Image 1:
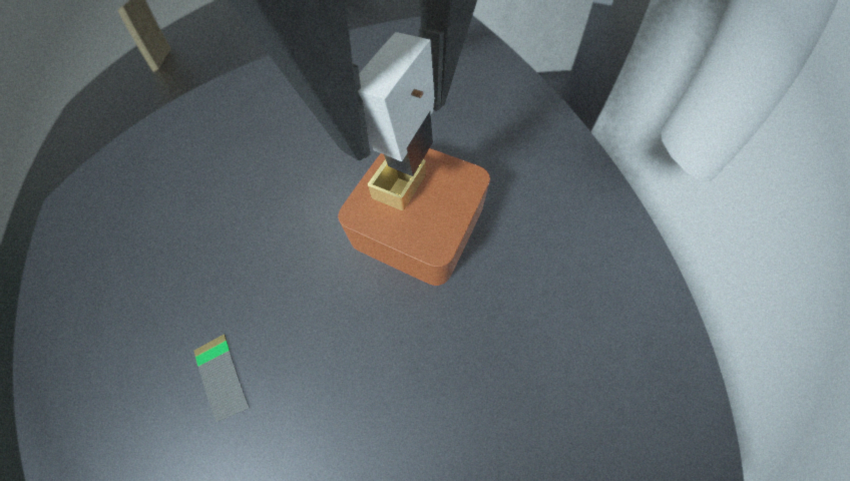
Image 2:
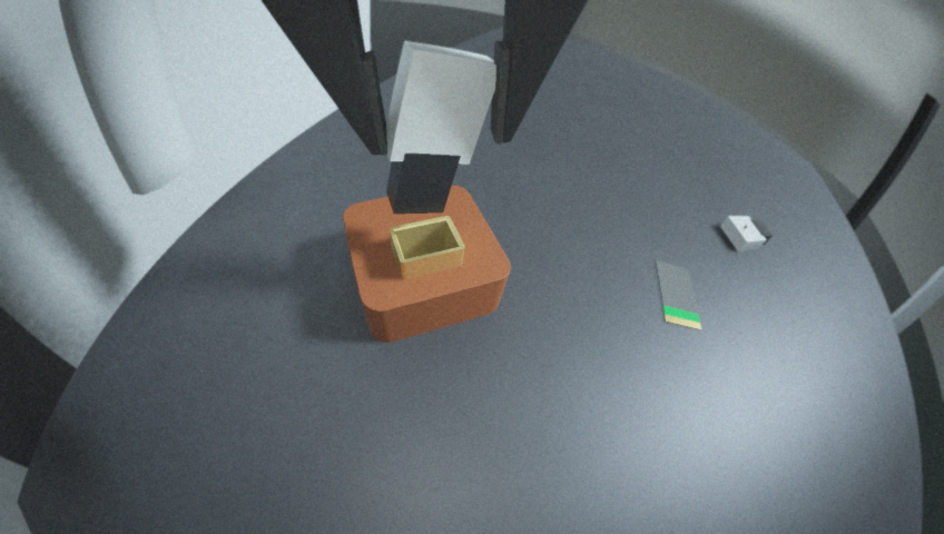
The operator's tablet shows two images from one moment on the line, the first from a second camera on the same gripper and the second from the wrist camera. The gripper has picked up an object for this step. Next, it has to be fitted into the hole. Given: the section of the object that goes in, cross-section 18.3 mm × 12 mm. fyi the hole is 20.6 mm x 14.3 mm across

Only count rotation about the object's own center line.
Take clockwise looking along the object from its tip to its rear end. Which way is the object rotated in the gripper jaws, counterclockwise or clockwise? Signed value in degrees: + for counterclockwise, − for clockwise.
-14.1

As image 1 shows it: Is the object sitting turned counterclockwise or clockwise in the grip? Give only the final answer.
counterclockwise
